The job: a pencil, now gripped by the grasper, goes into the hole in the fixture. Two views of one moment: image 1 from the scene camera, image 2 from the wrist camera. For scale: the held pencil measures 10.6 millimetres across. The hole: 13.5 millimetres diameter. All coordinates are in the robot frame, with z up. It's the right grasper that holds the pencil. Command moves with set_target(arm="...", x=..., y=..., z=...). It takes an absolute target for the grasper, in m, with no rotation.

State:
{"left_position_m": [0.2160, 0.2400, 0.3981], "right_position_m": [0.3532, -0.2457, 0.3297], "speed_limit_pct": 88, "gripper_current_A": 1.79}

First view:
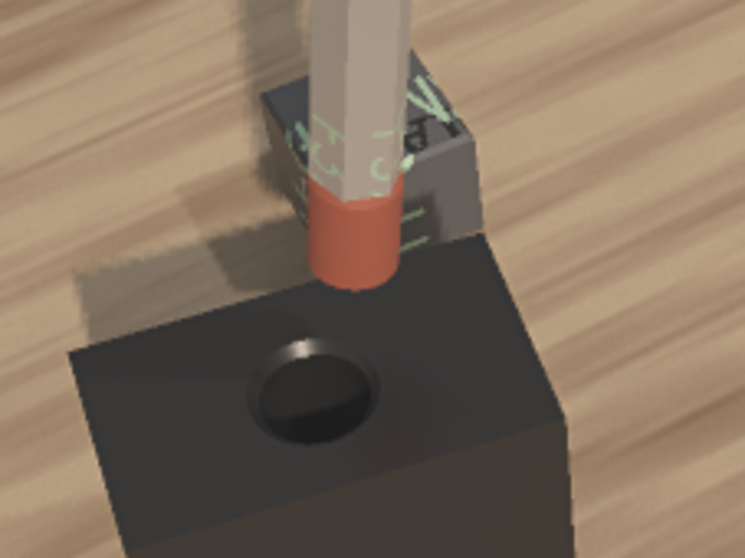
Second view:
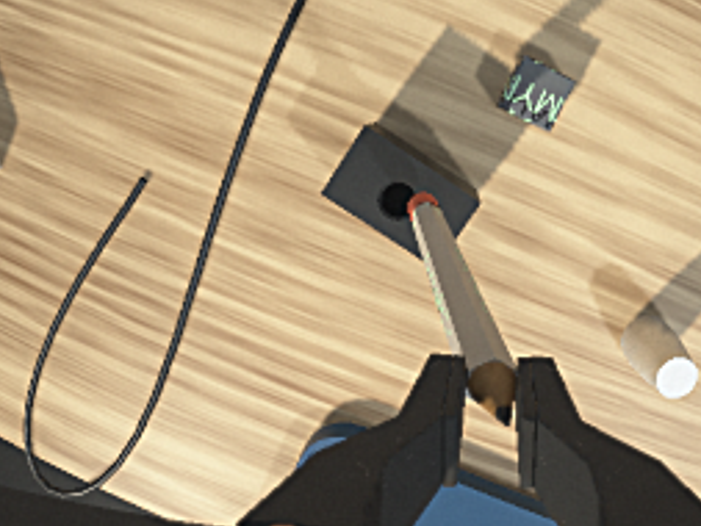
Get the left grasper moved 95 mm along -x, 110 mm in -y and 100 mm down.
set_target(arm="left", x=0.1210, y=0.1300, z=0.2981)
